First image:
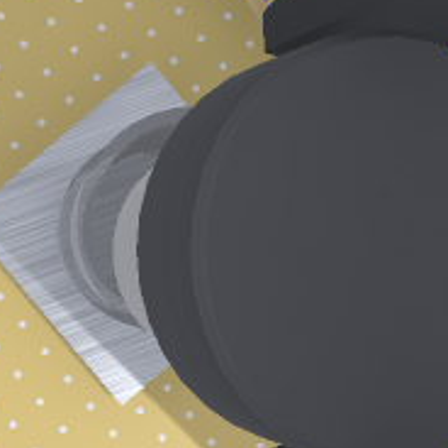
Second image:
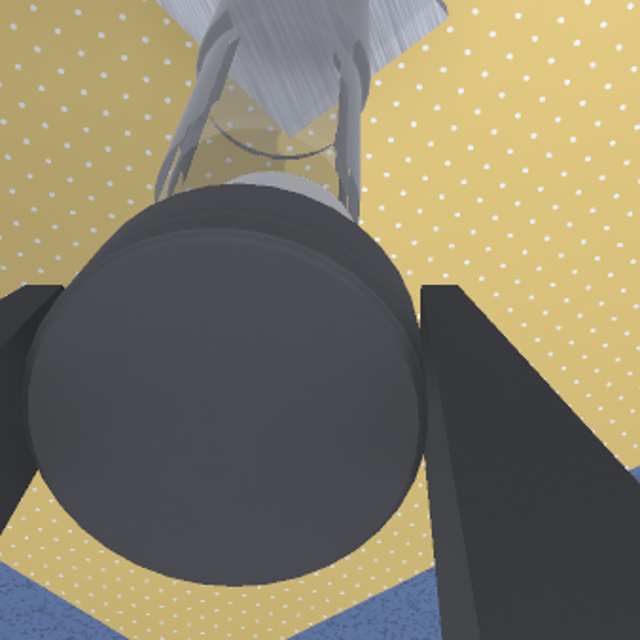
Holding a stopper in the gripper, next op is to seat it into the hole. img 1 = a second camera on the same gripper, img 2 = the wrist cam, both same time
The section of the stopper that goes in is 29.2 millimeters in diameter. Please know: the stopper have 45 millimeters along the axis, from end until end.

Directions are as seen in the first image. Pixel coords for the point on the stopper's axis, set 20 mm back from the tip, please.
(277, 251)
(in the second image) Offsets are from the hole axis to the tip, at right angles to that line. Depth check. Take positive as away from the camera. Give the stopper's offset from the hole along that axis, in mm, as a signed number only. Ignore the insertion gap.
-1
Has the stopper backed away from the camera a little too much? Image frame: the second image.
No
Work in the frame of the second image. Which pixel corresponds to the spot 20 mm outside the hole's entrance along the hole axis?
(242, 282)
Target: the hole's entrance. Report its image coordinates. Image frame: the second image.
(257, 208)
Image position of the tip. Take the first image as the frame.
(209, 251)
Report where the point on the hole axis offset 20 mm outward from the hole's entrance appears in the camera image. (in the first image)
(215, 220)
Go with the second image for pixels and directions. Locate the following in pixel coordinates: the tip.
(273, 256)
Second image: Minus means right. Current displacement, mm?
-4 mm
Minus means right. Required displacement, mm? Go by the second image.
4 mm
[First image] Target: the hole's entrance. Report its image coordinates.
(194, 224)
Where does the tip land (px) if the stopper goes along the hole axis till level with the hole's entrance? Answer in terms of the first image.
(195, 251)
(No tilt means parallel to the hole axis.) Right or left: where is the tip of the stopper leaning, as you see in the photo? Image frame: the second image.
right
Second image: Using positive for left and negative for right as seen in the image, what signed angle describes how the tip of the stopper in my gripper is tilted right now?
-3°
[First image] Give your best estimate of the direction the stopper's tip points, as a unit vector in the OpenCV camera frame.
[-0.31, 0.00, 0.95]
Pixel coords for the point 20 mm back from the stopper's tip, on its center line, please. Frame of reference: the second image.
(256, 314)
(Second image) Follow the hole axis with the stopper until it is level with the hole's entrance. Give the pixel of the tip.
(281, 207)
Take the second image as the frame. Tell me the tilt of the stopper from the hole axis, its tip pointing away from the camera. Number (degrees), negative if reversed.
14
